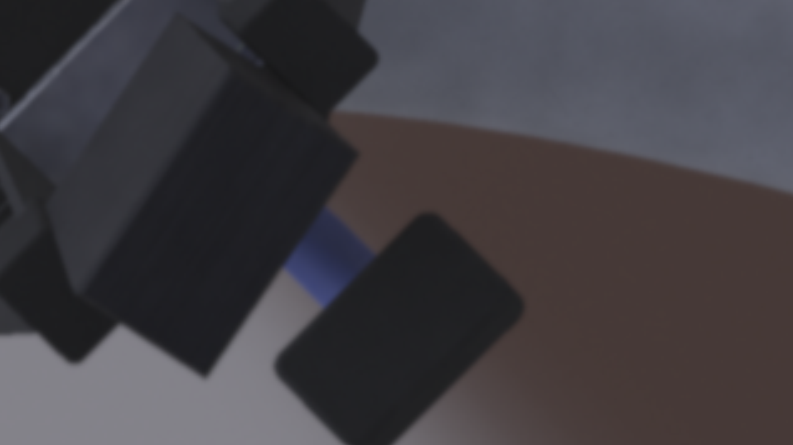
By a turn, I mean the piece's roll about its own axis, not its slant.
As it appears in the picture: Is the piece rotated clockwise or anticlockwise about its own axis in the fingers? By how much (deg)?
11° anticlockwise
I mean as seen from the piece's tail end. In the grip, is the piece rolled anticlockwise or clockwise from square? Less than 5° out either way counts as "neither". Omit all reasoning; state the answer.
Clockwise
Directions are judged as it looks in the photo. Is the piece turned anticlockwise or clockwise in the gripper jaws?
Anticlockwise
